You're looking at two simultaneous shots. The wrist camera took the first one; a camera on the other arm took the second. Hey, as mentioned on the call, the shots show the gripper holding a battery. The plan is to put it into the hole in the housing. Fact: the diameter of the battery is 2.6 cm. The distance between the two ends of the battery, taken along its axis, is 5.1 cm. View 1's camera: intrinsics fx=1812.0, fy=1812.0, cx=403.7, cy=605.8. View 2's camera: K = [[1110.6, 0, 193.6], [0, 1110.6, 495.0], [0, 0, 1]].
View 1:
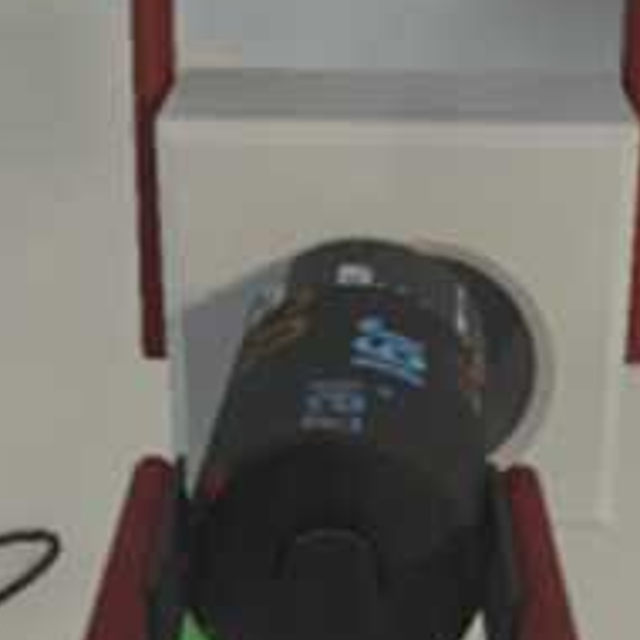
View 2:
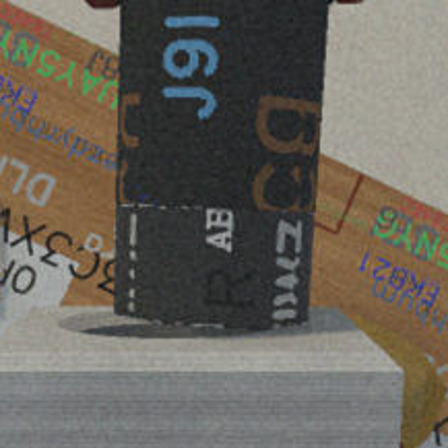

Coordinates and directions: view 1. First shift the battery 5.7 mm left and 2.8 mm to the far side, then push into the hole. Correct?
No. That move goes the wrong way. Tilt the battery's back end 2 degrees right, pivoting on its leading end. Shift the battery 5.7 mm right and 2.8 mm to the far side. Then push it straight in.
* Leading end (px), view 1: (364, 354)
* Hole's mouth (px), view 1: (416, 376)
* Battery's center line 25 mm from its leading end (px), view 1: (349, 449)
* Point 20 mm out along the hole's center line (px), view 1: (418, 446)
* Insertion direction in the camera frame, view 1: [0.00, -0.46, 0.89]
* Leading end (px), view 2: (210, 317)
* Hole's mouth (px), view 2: (168, 322)
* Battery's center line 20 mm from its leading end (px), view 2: (217, 161)
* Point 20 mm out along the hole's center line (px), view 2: (167, 168)
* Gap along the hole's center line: 1.0 mm
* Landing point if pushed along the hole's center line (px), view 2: (210, 325)
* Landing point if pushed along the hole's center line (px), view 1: (364, 351)
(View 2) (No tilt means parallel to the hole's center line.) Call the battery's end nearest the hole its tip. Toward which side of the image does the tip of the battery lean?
Left
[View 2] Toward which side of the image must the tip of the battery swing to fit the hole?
Right
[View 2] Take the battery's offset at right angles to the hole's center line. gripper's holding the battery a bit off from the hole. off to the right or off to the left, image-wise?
to the right
